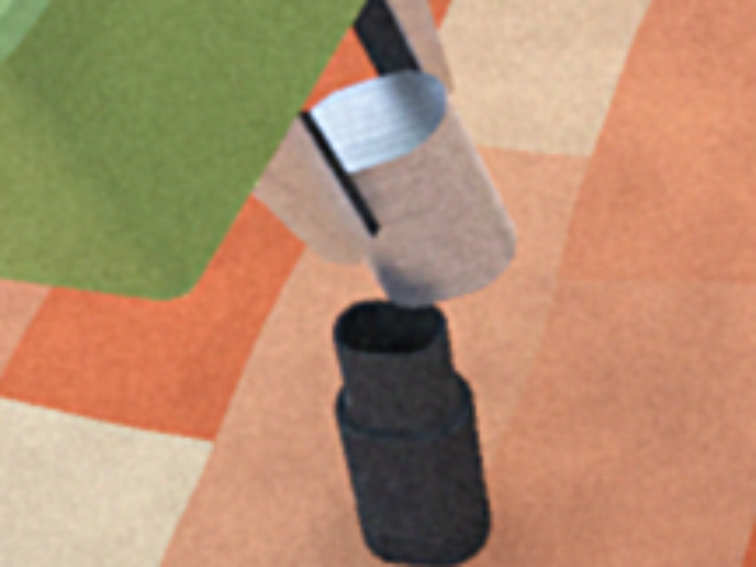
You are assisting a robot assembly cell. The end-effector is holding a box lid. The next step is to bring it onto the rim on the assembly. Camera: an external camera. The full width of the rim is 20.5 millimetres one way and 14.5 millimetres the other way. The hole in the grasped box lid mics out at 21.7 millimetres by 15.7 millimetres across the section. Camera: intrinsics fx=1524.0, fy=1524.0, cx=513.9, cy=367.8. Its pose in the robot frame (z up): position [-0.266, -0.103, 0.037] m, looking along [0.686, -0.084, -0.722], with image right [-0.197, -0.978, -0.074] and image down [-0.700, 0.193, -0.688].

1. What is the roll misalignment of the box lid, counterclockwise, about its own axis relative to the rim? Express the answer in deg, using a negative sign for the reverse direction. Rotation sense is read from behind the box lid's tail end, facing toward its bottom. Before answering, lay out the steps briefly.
Across its bottom, its midline runs from (380, 277) to (517, 238)
Matched to the rim, that would run from (381, 266) to (517, 249)
So it's rolled about 11° counterclockwise
=> 11
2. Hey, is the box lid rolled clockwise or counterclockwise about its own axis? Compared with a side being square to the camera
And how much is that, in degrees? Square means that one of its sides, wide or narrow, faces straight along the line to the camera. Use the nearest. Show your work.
Across its bottom, its midline runs from (380, 277) to (517, 238)
Square to the camera, that would run from (384, 294) to (512, 221)
So it's rolled about 19° clockwise
=> 19° clockwise
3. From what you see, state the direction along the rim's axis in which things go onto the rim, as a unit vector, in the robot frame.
[0.00, 0.00, -1.00]
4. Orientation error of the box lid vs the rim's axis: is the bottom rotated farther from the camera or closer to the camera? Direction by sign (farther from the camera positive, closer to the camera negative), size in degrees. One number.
4
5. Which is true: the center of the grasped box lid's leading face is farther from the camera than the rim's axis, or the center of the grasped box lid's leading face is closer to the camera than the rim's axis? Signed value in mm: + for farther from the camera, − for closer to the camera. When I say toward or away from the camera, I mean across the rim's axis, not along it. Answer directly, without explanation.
10.2
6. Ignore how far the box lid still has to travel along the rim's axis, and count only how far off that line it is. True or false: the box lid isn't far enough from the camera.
False
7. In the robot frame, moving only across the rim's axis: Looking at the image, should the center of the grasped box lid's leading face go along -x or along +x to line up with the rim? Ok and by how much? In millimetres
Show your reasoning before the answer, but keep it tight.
Move right ≈ -12.2 mm, along [-0.04, -1.00, 0.00]
Move farther from the camera ≈ -10.2 mm, along [1.00, -0.04, 0.00]
x: -12.2 × -0.04 + -10.2 × 1.0 = -9.7 mm
=> 9.7 mm -x
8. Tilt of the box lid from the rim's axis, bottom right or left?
Right
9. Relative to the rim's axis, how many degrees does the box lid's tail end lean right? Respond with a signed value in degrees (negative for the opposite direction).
-16
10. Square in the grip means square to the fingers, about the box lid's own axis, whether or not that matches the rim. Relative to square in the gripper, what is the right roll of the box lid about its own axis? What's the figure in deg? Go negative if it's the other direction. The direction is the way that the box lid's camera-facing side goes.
27
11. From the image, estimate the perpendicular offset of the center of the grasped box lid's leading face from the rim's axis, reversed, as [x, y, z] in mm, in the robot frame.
[-9.6, 12.7, 0.0]
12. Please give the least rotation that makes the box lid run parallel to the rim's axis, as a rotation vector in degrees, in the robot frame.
[16, 3, 0]
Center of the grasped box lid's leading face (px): (448, 257)
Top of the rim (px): (389, 327)
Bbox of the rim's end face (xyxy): [331, 298, 447, 358]
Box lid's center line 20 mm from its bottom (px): (405, 183)
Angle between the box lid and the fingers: 0°
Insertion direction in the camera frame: [0.07, 0.69, 0.72]
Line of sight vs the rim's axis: 46°
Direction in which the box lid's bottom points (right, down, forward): [0.33, 0.58, 0.75]
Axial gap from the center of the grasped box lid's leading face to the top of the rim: 5.0 mm
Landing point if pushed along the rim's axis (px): (451, 278)
